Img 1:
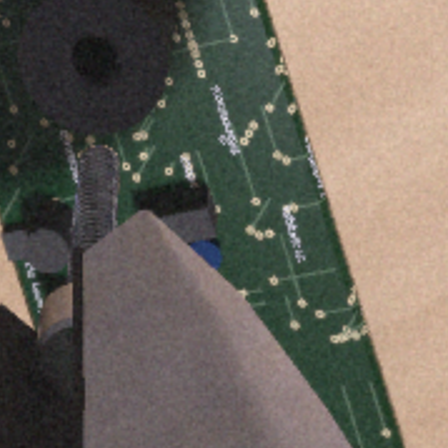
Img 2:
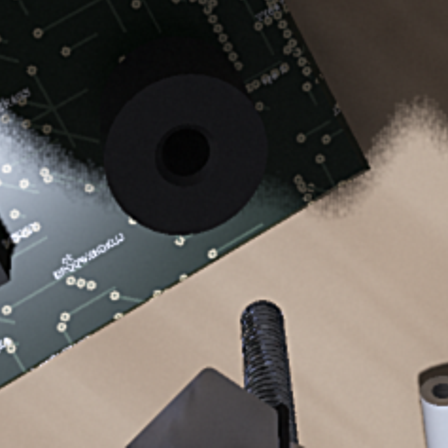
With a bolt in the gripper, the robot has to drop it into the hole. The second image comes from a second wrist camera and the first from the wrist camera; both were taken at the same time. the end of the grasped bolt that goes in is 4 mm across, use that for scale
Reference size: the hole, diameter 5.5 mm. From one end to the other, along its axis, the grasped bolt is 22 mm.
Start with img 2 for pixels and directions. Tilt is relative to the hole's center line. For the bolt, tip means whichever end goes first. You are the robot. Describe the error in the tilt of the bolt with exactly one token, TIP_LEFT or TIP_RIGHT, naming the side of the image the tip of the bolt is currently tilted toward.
TIP_RIGHT

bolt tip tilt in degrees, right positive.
8

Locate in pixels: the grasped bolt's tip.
[262, 318]

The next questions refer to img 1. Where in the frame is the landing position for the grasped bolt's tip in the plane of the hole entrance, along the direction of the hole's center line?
[130, 40]

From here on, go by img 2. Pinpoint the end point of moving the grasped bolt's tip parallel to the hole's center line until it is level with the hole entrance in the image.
[219, 188]

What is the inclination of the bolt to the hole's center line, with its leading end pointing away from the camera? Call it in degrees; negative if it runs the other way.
-4

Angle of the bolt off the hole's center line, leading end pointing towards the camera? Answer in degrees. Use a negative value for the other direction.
4

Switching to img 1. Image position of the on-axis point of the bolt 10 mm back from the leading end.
[93, 240]

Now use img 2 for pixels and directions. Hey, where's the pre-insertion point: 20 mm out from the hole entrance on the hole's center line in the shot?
[210, 241]

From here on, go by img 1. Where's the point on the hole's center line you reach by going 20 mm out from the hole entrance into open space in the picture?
[63, 150]

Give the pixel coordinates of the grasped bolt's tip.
[99, 161]

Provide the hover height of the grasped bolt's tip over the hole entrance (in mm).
27 mm

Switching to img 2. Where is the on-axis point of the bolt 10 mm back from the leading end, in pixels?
[269, 401]

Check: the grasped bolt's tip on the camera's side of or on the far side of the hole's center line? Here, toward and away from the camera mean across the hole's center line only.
Far side

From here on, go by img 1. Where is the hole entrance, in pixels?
[92, 61]

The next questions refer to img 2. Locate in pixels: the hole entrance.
[186, 155]
